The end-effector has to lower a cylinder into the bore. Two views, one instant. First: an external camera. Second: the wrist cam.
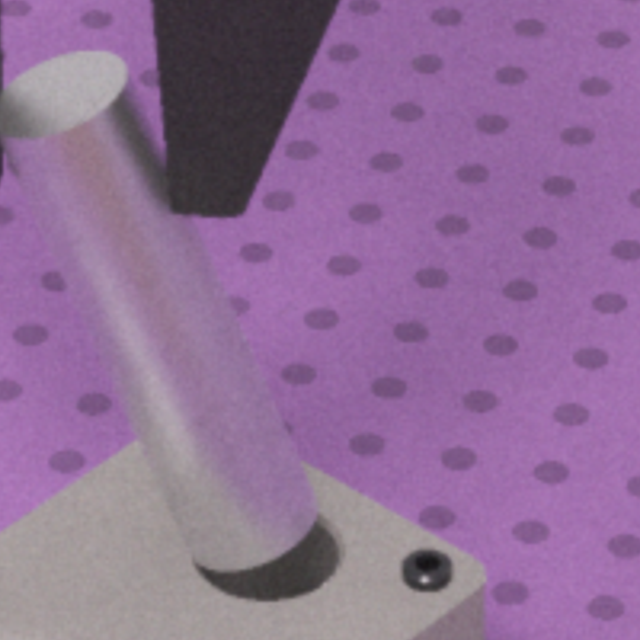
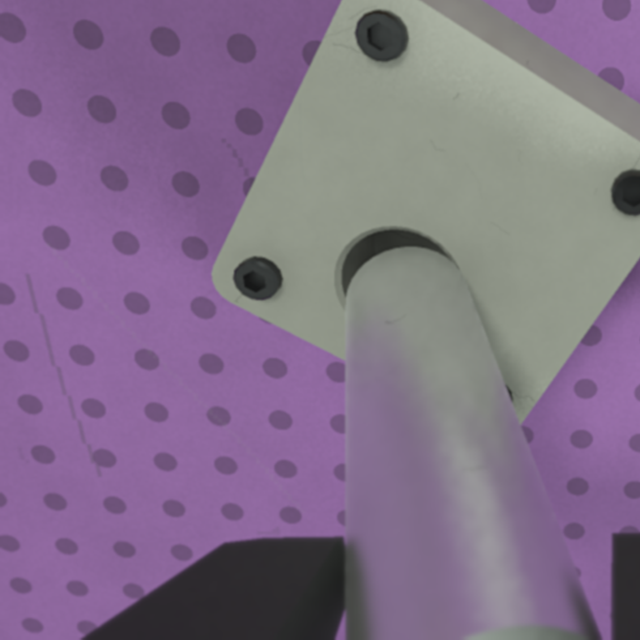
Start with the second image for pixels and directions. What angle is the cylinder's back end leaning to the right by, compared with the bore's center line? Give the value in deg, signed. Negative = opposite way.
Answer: 19.0

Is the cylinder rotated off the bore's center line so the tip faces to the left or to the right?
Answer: left

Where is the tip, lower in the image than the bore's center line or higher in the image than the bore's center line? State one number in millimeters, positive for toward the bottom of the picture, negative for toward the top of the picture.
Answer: 1

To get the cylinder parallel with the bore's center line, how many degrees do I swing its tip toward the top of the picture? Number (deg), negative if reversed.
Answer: 0.4
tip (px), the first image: (253, 525)
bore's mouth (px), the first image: (268, 551)
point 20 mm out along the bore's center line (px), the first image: (265, 404)
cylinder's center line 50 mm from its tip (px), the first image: (85, 154)
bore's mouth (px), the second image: (399, 286)
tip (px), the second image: (408, 302)
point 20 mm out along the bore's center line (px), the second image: (345, 368)
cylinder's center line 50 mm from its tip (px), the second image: (468, 620)
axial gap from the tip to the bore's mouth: 3 mm
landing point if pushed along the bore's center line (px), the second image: (414, 293)
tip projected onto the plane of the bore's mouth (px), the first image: (253, 543)

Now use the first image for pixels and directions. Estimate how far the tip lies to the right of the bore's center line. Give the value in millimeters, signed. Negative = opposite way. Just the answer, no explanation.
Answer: -2

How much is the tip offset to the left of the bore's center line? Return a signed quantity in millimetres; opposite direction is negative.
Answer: 2
